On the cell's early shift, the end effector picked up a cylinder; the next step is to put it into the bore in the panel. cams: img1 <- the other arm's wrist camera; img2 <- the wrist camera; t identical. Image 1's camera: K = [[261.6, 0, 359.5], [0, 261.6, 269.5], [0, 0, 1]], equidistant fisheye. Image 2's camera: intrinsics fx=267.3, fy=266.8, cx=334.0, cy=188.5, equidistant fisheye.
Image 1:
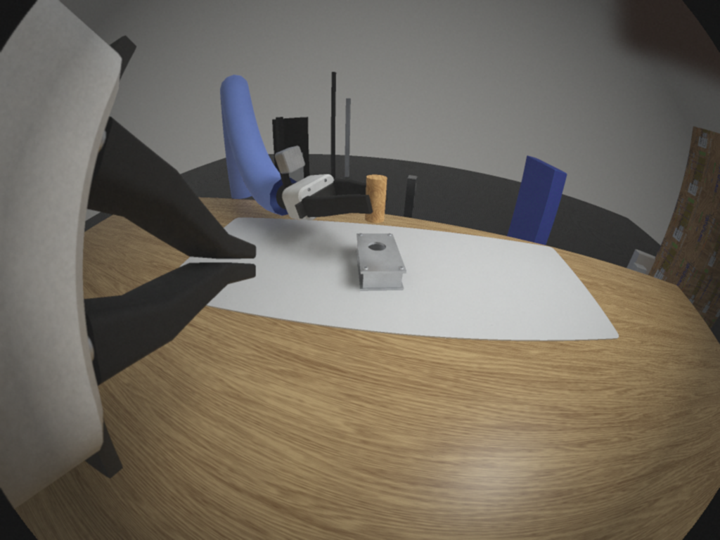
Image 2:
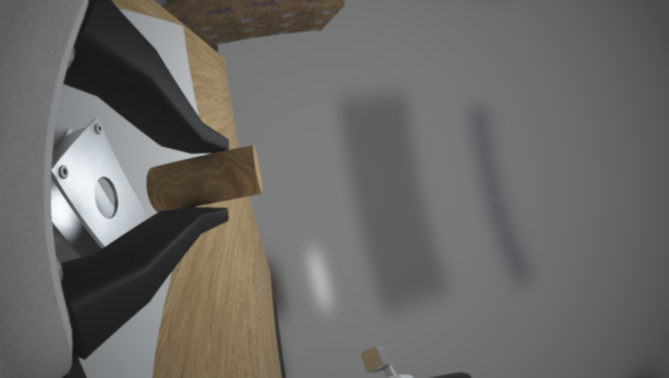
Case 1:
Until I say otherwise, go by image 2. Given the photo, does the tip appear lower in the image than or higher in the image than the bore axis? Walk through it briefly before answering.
Tip at (157, 190), bore at (106, 197)
Gap along the axis ≈ 38.6 mm
Pushed straight in, it lands at (103, 202)
Its miss has a component of 4.3 px toward the bottom of the picture
Scale that way ≈ 1.78 px/mm
Offset = 4.3 / 1.78 = 2.4 mm
Answer: Lower
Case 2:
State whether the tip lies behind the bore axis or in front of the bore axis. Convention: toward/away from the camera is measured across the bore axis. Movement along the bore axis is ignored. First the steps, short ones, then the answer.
Image 2: tip at (157, 190), bore at (106, 197)
Image 1: tip at (374, 219), bore at (376, 246)
Let g be the gap along the axis, d the offset away from image 2's camera, and s the offset downward in image 2
s ≈ 2.4 mm
In image 2 it looks 27.7 mm out along the axis: 0.79 g + 0.61 d - 0.01 s = 27.7
In image 1 it looks -5.4 mm across the axis (right is positive): 0.9 d - 0.43 s = -5.4
Solving: g = 38.8 mm, d = -4.9 mm
Answer: In front
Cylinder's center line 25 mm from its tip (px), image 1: (375, 200)
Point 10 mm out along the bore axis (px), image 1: (377, 239)
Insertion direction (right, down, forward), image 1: [-0.03, 0.83, 0.56]
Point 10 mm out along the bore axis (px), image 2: (119, 194)
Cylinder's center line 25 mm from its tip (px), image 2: (200, 180)
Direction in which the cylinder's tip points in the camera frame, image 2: [-0.96, 0.18, -0.19]
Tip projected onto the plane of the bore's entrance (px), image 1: (372, 245)
